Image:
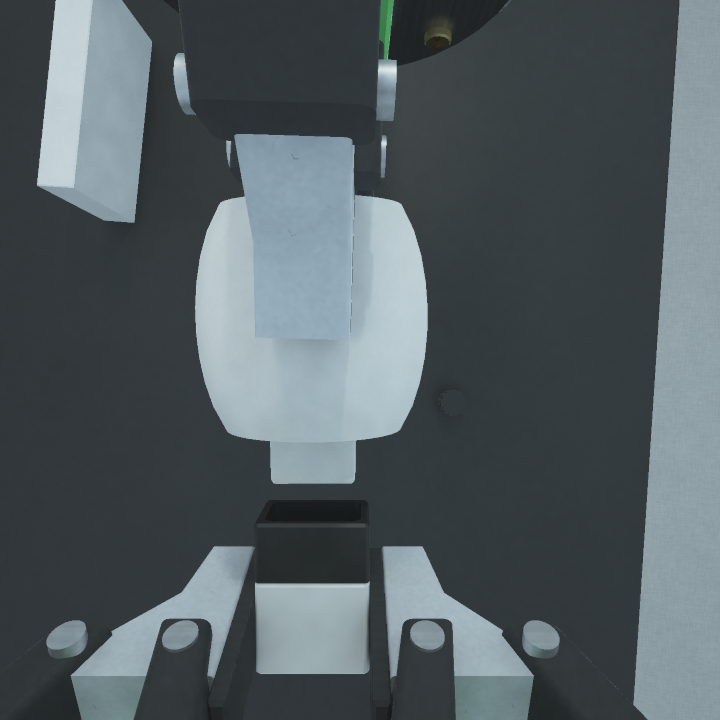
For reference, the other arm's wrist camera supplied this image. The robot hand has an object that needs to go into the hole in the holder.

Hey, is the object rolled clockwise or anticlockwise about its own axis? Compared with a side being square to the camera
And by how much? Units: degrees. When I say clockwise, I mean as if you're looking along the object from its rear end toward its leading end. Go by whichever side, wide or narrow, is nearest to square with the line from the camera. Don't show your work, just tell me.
clockwise, 5.7 degrees
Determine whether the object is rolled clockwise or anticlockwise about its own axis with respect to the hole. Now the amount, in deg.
0.0 degrees
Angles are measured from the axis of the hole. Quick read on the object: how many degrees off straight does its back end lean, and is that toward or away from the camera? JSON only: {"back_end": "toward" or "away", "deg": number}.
{"back_end": "toward", "deg": 3.1}
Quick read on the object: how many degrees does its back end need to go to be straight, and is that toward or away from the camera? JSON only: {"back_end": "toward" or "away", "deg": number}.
{"back_end": "away", "deg": 3.1}
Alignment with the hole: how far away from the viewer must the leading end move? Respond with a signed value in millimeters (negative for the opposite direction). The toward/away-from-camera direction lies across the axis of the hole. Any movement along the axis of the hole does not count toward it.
-0.2
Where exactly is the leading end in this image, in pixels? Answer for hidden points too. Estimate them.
(314, 476)
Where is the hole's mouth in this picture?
(314, 511)
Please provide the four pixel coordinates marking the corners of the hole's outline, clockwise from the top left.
(273, 501), (360, 501), (360, 521), (263, 521)
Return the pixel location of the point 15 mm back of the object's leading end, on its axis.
(313, 385)
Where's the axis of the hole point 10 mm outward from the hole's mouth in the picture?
(314, 450)
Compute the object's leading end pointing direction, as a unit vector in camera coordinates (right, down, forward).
[0.00, 0.99, 0.11]
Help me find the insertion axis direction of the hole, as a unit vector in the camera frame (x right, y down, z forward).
[0.00, 1.00, 0.06]
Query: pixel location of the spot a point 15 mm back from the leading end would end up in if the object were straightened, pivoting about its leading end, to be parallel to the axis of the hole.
(314, 384)
